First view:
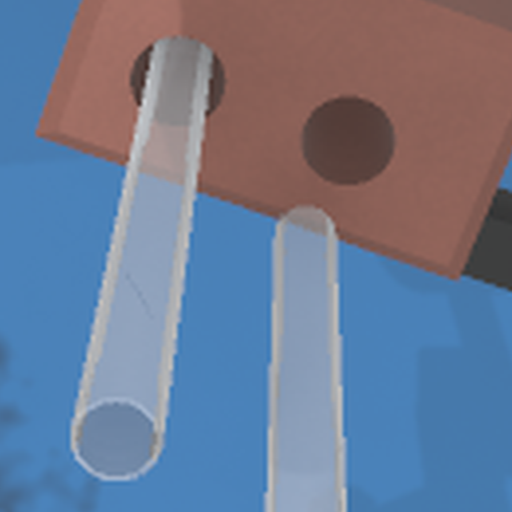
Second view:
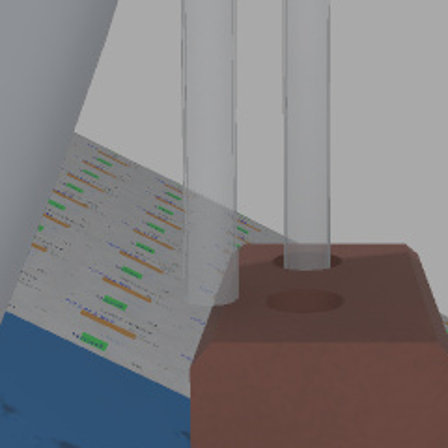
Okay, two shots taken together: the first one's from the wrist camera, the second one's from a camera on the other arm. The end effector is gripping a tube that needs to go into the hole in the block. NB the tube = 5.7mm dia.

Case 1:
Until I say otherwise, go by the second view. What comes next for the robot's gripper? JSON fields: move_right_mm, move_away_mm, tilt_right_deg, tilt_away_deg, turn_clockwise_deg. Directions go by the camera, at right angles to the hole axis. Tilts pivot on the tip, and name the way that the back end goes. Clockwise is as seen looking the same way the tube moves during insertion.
{"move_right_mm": 10.0, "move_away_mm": -1.2, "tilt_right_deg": 0, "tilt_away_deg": 0, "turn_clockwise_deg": 0}
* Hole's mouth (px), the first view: (348, 141)
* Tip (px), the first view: (305, 234)
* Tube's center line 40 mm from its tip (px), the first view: (306, 443)
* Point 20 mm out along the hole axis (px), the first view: (353, 226)
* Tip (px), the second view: (211, 298)
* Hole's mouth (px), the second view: (304, 300)
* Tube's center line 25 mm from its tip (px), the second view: (208, 65)
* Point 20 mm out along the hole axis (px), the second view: (303, 115)
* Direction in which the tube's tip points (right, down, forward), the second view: [0.00, 0.99, 0.11]
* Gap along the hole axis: 0.2 mm
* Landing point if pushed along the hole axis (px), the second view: (211, 299)
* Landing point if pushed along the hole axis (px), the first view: (305, 233)

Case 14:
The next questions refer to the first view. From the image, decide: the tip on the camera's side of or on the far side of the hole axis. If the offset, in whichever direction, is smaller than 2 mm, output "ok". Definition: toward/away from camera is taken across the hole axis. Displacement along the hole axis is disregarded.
Far side

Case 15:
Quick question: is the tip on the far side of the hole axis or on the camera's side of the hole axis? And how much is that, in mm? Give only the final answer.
Far side, 9.1 mm
